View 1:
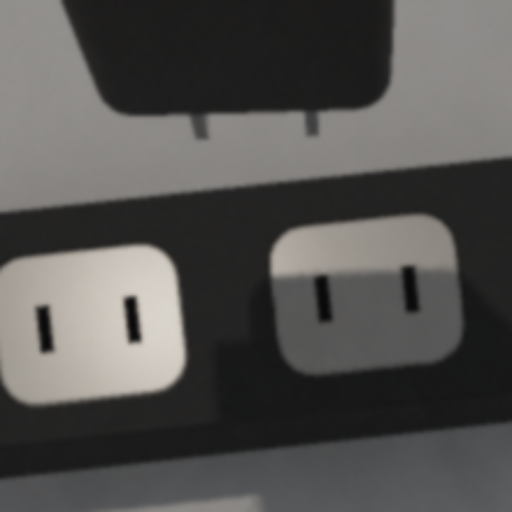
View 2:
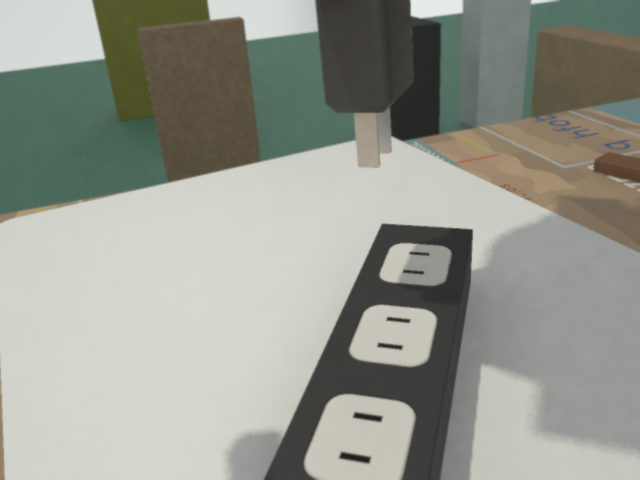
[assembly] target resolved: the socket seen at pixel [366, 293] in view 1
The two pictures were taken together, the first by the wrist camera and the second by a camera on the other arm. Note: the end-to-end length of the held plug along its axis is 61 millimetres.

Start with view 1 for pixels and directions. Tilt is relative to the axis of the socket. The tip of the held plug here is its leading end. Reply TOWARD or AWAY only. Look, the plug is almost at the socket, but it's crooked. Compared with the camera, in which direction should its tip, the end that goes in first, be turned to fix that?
AWAY
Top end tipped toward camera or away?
away
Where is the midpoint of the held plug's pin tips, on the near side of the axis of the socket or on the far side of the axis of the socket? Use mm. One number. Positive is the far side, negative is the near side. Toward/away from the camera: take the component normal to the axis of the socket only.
10.5
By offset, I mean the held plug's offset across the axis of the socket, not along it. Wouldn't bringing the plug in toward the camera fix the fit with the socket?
Yes
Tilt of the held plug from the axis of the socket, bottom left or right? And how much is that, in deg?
left, 1°
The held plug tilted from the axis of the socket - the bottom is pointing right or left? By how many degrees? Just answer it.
left, 1°
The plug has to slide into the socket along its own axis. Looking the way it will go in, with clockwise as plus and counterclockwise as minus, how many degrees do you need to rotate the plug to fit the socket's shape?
-4°
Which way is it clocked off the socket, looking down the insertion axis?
Clockwise
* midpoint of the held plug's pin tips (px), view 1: (256, 112)
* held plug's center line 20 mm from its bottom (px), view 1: (241, 21)
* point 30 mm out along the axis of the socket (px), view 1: (364, 222)
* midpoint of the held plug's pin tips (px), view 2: (375, 159)
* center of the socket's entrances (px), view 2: (416, 262)
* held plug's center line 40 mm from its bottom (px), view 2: (366, 17)
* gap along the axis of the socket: 40.3 mm
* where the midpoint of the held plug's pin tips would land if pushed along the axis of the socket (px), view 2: (379, 276)
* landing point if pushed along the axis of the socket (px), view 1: (281, 231)
